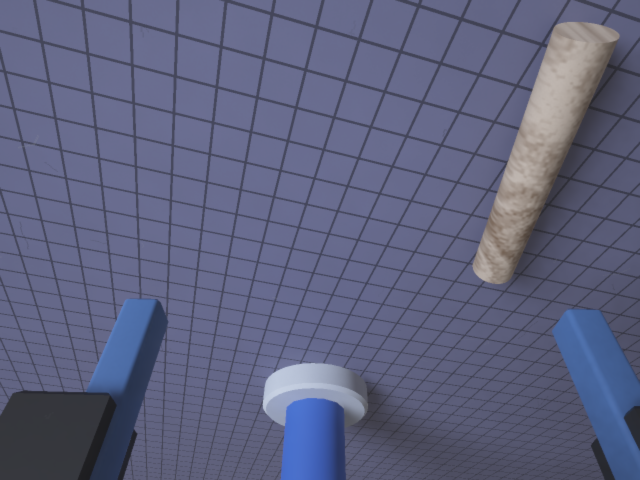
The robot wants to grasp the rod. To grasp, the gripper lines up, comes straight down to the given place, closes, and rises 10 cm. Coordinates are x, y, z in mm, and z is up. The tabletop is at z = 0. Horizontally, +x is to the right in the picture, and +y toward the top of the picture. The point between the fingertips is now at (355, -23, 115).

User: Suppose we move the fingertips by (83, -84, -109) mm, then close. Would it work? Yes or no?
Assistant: Yes

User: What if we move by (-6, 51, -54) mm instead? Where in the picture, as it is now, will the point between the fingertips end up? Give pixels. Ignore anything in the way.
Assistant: (339, 24)

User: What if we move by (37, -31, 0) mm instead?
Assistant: (477, 376)

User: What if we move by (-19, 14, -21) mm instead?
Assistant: (288, 216)

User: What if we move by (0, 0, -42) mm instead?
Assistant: (354, 207)

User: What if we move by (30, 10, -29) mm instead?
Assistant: (462, 209)

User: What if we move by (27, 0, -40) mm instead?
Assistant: (438, 211)

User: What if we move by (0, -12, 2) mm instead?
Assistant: (358, 344)
